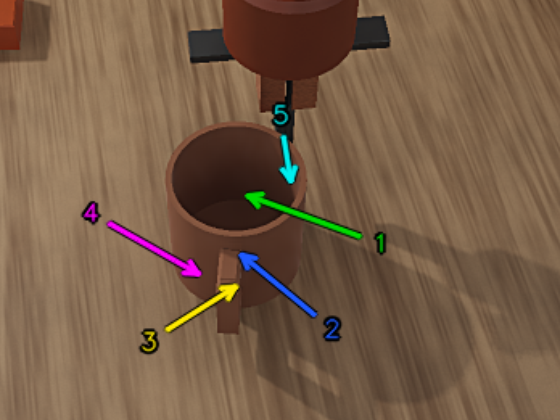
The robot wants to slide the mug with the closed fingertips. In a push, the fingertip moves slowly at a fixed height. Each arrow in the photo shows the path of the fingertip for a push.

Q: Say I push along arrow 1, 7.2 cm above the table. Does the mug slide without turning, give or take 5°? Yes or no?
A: Yes
